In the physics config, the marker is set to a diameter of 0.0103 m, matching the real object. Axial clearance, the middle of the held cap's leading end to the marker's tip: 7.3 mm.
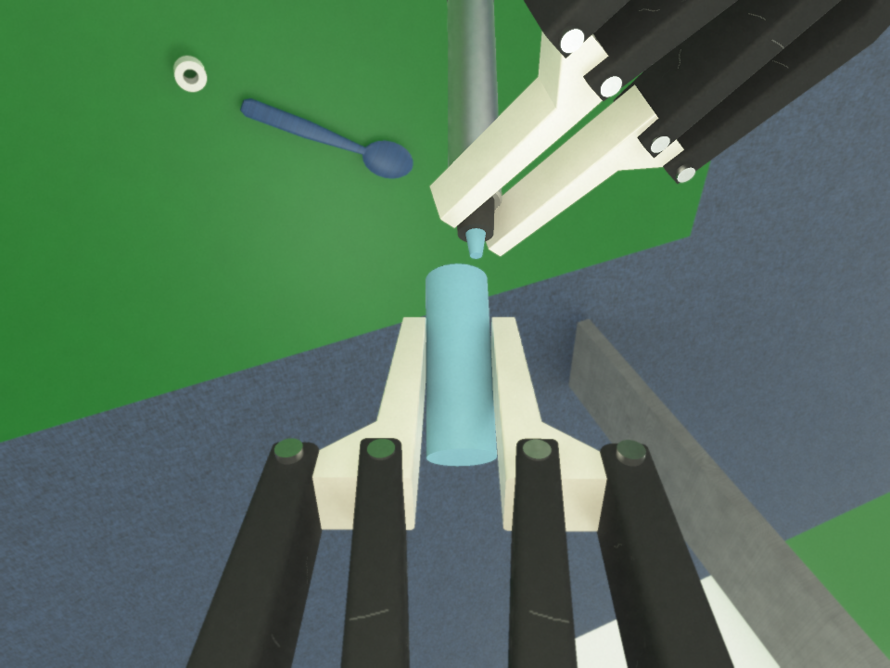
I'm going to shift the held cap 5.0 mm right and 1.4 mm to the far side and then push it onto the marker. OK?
No. Swing the held cap's tail end 3 degrees to the far side, pivoting on its leading end. Then make that move, and push it straight on.

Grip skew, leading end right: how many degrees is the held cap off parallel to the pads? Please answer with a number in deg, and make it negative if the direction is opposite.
-2
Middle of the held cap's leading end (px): [456, 279]
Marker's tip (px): [476, 255]
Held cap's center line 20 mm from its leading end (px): [458, 354]
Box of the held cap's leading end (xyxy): [425, 263, 487, 294]
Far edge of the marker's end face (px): [476, 258]
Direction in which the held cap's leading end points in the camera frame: [-0.02, -0.90, 0.43]
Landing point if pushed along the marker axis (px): [456, 253]
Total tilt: 3 degrees
